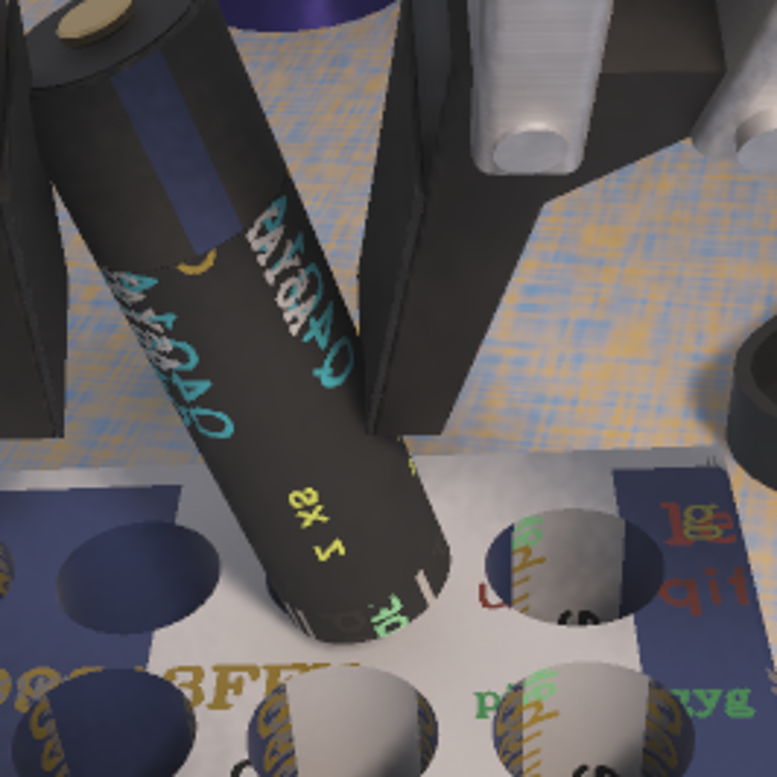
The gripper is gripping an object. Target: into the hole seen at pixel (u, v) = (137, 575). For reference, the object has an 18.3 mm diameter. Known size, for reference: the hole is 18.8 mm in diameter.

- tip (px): (368, 579)
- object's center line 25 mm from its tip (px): (283, 404)
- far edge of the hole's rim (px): (134, 523)
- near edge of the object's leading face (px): (382, 639)
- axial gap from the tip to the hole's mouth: 3 mm
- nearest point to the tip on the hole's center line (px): (133, 554)
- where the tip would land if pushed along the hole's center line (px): (369, 601)
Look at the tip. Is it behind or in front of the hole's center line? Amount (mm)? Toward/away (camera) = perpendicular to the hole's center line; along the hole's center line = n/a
10 mm in front
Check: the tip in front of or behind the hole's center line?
in front
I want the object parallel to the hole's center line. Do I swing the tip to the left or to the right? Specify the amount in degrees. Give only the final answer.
16 deg left
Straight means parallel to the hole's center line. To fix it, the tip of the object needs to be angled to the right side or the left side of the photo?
It needs to be angled to the left side.
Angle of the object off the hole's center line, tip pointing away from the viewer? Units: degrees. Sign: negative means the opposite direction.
1
